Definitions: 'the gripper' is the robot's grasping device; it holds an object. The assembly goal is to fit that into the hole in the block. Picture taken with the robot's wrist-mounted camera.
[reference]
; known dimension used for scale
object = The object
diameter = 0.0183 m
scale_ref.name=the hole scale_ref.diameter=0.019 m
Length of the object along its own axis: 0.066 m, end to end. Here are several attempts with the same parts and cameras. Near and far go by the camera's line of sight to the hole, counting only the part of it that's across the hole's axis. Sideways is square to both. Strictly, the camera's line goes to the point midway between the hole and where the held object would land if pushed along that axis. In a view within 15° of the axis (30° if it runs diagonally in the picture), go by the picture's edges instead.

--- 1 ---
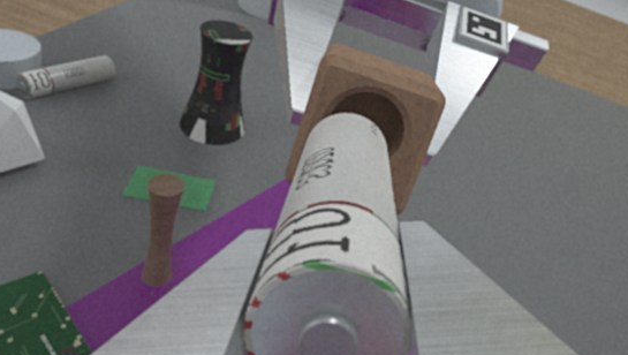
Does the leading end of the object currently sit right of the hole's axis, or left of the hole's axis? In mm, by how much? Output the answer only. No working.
Left, 4.4 mm
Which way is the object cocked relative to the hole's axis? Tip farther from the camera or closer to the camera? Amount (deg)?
0°
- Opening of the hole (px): [366, 131]
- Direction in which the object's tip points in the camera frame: [-0.04, -0.30, 0.95]

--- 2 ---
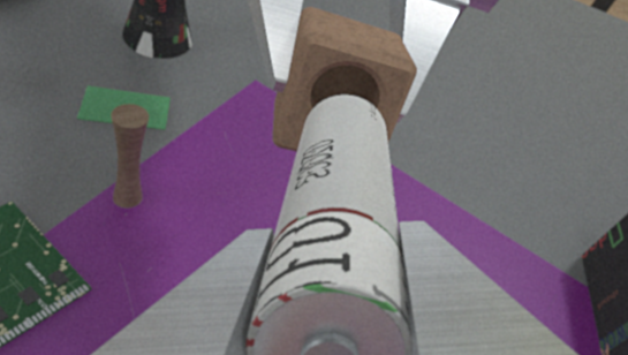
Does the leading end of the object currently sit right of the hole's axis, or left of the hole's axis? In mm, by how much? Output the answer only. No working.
Left, 1.7 mm
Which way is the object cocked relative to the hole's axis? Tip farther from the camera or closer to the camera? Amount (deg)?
Farther, 8°
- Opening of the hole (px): [346, 100]
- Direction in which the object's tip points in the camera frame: [-0.04, -0.39, 0.92]

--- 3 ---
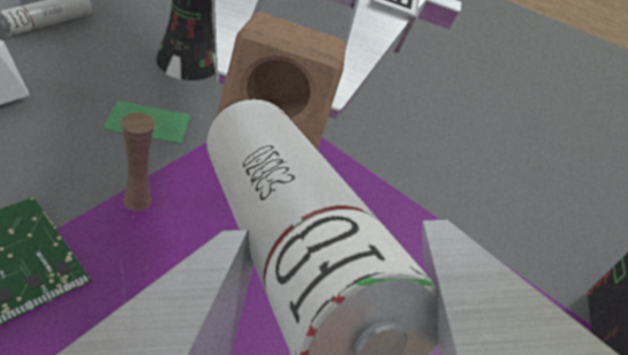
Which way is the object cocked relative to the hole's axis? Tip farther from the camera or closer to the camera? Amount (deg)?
Farther, 12°
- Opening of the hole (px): [277, 92]
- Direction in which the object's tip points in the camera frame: [-0.43, -0.36, 0.83]

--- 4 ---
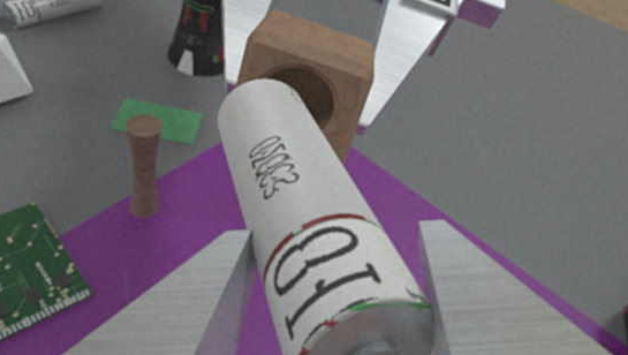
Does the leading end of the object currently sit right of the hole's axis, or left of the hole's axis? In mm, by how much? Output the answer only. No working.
Left, 5.8 mm
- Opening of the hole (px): [295, 106]
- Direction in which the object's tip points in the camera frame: [-0.38, -0.47, 0.80]

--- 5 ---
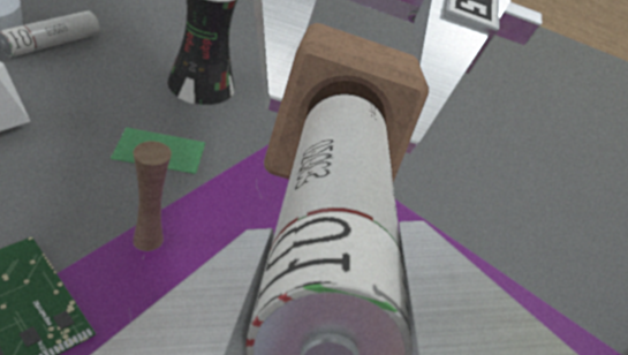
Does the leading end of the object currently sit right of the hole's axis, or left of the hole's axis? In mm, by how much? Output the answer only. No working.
0.0 mm
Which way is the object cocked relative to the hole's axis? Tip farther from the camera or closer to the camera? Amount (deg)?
0°
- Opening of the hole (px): [346, 121]
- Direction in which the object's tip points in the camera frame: [-0.04, -0.39, 0.92]

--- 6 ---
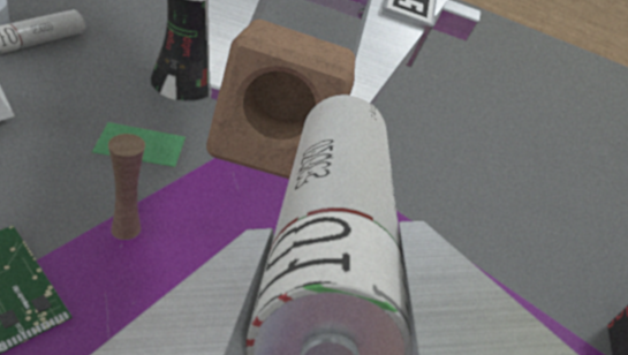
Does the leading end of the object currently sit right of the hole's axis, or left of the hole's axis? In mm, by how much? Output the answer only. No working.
Right, 16.7 mm
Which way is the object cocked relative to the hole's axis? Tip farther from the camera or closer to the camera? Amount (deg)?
0°
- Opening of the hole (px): [278, 108]
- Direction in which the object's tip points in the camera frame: [-0.04, -0.39, 0.92]

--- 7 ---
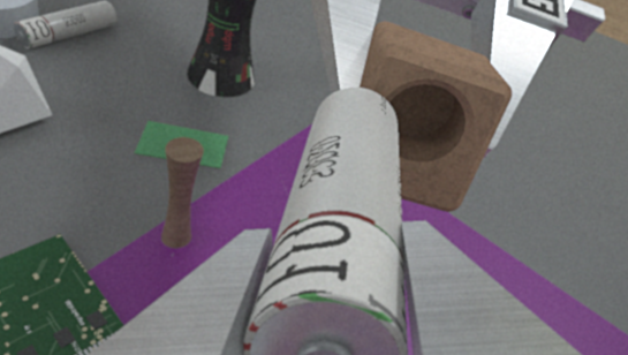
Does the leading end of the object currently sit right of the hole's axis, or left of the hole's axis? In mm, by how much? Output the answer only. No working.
Left, 15.0 mm
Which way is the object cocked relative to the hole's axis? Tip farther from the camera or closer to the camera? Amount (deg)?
Closer, 1°
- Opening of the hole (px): [424, 127]
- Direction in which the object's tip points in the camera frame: [0.00, -0.43, 0.90]

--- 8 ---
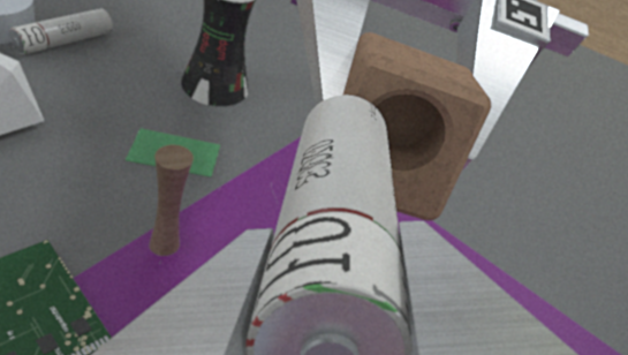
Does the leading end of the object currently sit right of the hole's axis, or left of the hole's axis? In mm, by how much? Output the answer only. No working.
Left, 13.4 mm
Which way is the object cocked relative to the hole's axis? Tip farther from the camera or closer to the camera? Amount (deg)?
0°
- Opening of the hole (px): [405, 136]
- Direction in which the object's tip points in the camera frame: [-0.04, -0.39, 0.92]
